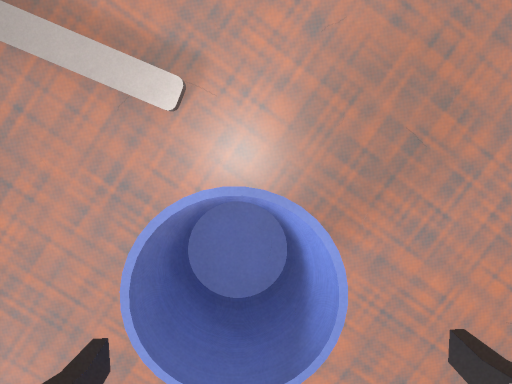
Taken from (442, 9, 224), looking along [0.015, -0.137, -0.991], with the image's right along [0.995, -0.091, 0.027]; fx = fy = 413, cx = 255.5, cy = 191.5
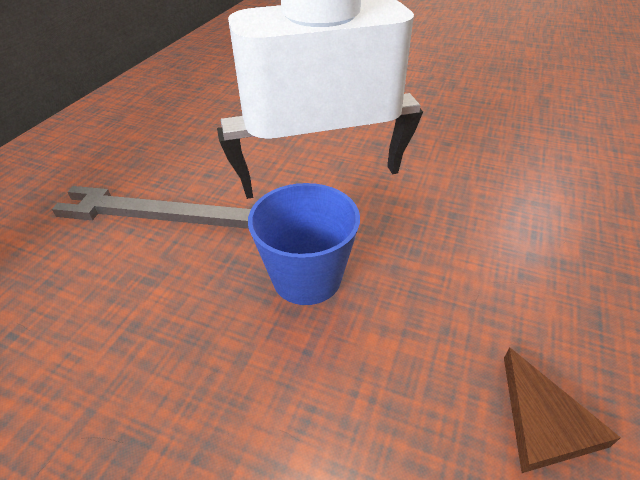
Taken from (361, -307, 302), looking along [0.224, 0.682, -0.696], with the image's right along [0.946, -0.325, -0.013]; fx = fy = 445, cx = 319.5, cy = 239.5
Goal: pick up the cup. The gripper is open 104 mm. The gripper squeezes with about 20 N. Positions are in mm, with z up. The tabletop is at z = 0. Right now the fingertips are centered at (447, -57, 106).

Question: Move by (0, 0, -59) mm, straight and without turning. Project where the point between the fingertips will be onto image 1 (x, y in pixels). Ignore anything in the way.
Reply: (269, 282)

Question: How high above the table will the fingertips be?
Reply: 47 mm

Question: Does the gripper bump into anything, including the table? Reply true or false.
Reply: true

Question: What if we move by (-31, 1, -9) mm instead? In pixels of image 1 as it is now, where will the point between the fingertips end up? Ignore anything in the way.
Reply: (183, 343)

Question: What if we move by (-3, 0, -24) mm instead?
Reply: (268, 317)

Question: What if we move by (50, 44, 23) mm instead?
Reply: (484, 207)

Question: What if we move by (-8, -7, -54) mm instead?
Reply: (254, 303)

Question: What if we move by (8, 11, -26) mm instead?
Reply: (292, 284)

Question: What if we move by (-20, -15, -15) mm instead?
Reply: (223, 376)

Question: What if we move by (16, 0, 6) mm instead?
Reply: (337, 356)
